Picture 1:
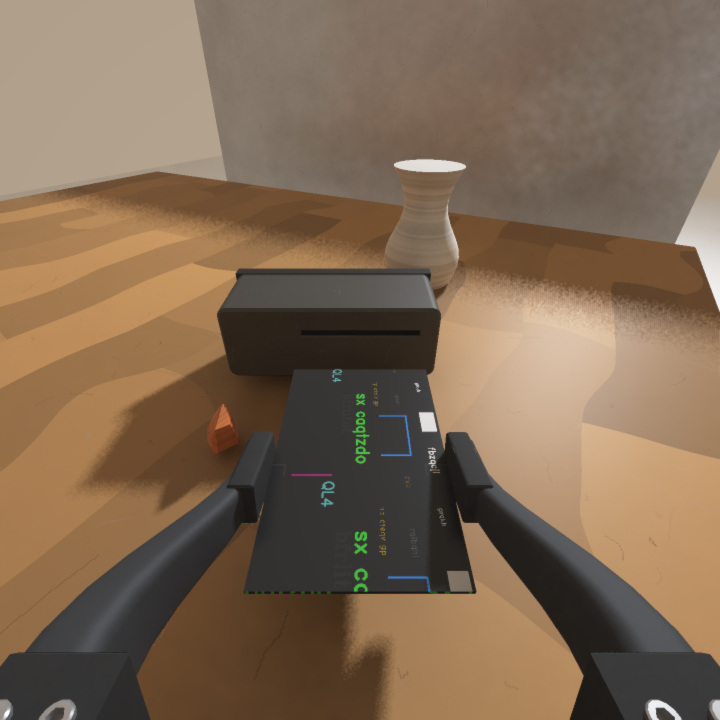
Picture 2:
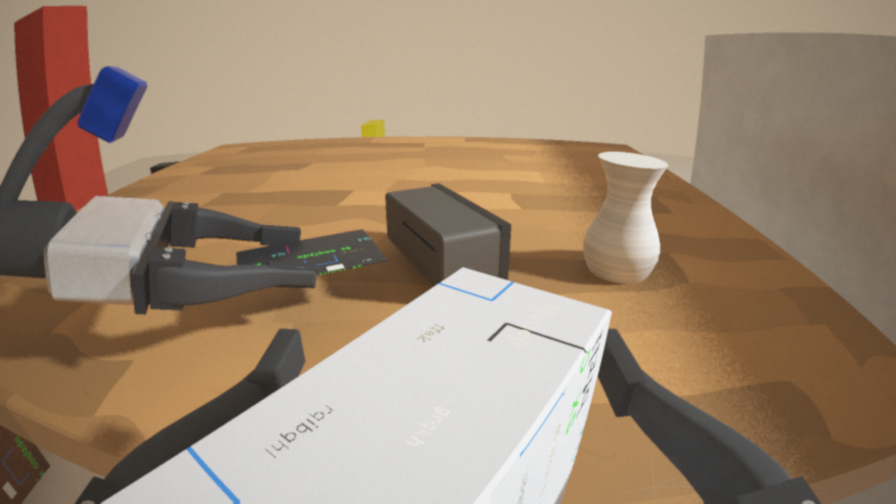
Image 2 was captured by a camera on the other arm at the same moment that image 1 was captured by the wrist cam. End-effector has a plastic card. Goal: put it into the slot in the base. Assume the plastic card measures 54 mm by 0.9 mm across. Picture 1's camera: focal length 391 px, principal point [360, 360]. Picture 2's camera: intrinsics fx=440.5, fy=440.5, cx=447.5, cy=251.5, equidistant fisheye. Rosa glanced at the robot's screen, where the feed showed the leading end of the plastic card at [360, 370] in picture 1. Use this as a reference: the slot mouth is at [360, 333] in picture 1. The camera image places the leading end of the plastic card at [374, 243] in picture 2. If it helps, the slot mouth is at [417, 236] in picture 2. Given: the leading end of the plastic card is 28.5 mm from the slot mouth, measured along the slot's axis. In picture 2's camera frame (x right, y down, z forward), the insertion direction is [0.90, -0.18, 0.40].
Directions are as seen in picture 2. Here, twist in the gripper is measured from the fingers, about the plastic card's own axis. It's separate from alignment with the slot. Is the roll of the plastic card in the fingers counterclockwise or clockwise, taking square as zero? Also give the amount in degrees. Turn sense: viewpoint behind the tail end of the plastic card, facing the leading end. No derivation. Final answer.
0.0 degrees

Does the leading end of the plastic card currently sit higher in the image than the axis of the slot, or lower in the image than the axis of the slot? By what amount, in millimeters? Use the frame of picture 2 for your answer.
0.0 mm

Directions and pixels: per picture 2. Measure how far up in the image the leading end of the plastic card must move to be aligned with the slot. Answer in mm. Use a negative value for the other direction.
0.0

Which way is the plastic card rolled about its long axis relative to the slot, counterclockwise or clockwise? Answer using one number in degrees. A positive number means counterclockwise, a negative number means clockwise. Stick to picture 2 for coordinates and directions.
0.0

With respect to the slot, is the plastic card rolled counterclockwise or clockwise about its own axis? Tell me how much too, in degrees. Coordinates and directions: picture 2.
0.0 degrees

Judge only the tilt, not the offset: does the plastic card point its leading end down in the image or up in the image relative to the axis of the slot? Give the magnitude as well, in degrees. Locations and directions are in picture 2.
0.0 degrees
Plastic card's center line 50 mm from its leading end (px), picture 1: [360, 468]
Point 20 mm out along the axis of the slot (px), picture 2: [387, 241]
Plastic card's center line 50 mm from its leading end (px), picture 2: [295, 258]
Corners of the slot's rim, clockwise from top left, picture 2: [401, 220], [435, 249], [435, 254], [402, 224]
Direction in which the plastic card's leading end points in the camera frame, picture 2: [0.90, -0.18, 0.40]
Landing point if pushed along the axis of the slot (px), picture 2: [417, 236]
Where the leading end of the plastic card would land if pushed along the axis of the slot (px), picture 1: [360, 333]

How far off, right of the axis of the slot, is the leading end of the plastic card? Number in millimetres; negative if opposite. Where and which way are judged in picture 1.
0.0
